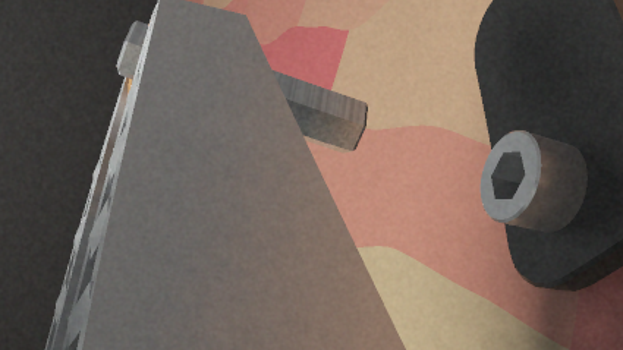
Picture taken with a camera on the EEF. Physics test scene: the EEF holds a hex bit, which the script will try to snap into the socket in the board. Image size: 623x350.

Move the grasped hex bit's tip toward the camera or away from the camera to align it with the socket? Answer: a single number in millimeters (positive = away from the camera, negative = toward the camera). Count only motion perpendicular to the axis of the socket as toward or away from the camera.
+2.7
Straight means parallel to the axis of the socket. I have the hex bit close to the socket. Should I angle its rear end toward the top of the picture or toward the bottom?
Bottom
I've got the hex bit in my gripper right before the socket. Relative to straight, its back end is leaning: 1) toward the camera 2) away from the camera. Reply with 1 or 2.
2
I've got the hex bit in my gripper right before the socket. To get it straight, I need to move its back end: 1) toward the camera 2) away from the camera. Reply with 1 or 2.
1
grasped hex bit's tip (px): (358, 129)
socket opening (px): (507, 175)
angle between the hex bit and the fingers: 105°
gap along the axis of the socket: 28.1 mm
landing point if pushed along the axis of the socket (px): (518, 173)
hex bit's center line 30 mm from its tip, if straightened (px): (141, 62)
